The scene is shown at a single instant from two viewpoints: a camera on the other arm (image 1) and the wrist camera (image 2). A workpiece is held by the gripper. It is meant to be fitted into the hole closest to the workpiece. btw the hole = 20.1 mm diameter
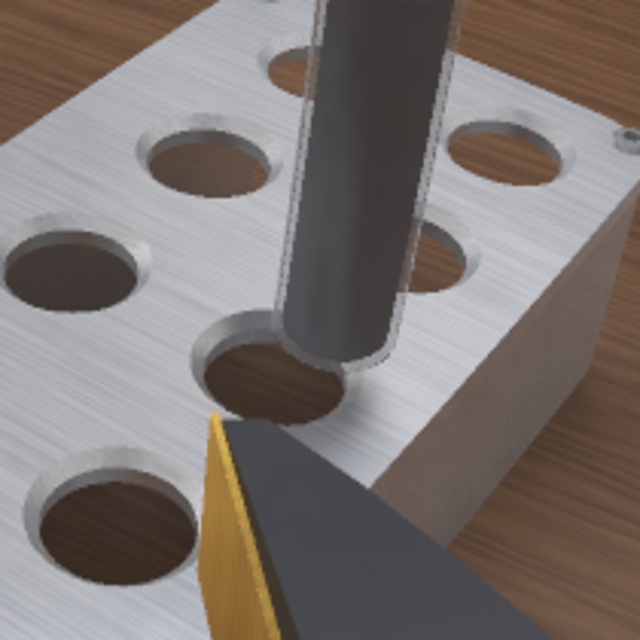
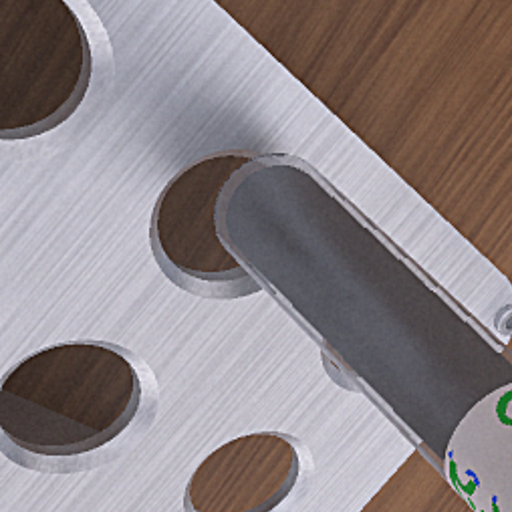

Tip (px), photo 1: (333, 333)
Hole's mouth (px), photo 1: (276, 365)
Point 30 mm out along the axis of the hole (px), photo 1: (300, 188)
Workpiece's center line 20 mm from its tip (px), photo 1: (354, 216)
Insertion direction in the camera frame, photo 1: [0.00, 0.72, 0.70]
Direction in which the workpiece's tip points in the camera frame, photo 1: [-0.01, 0.70, 0.71]
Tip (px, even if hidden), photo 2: (269, 207)
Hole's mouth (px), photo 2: (233, 227)
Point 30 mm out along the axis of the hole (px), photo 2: (337, 340)
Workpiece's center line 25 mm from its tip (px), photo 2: (364, 301)
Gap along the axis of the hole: 7.2 mm
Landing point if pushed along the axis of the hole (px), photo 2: (245, 182)
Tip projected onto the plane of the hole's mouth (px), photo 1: (327, 373)
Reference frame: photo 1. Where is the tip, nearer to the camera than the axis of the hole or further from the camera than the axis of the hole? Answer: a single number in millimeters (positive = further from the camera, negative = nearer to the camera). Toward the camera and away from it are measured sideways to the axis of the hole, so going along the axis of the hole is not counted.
0.0
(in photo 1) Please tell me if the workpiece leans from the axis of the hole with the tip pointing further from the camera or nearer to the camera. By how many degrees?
0.9° further
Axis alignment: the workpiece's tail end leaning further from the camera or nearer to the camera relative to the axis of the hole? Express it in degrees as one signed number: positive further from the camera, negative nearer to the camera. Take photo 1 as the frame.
-0.9
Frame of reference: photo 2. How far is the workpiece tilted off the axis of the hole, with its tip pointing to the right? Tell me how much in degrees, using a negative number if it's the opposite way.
-1.1
